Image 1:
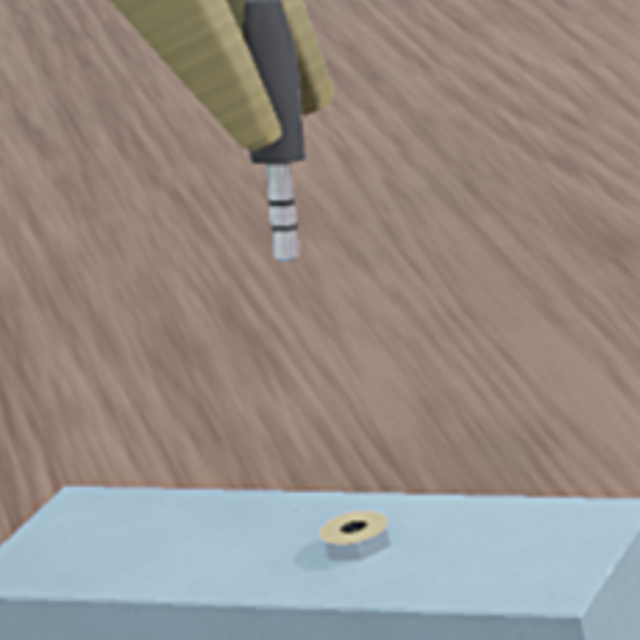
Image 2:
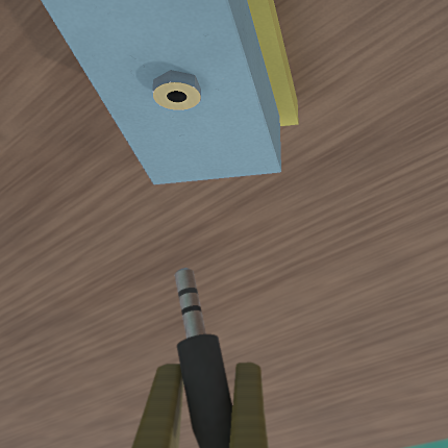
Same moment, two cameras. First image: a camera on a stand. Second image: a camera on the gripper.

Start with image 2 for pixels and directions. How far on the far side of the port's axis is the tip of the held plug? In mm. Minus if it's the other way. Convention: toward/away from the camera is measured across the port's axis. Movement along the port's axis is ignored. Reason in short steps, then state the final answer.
Image 2: tip at (183, 270), port at (176, 96)
Image 1: tip at (287, 259), port at (353, 527)
Let g be the gap along the axis, d the offset away from image 2's camera, and s the offset to the right in image 2
s ≈ 2.4 mm
In image 2 it looks 31.4 mm out along the axis: 0.82 g + 0.57 d = 31.4
In image 1 it looks 38.4 mm out along the axis: 0.9 g - 0.32 d + 0.31 s = 38.4
Solving: g = 40.6 mm, d = -3.4 mm
Answer: -3.4
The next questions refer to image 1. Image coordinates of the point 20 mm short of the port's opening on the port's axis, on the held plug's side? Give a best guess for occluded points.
(325, 403)
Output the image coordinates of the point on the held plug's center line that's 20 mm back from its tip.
(274, 116)
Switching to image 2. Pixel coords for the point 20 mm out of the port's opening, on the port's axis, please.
(173, 180)
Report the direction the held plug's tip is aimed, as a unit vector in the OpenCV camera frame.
[-0.23, -0.88, 0.41]
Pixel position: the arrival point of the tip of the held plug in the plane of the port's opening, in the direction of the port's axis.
(188, 87)
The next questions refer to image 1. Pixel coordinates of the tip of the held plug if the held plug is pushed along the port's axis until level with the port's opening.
(345, 515)
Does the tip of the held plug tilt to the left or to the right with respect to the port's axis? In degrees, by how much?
Left, 7 degrees
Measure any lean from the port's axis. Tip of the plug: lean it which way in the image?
Right
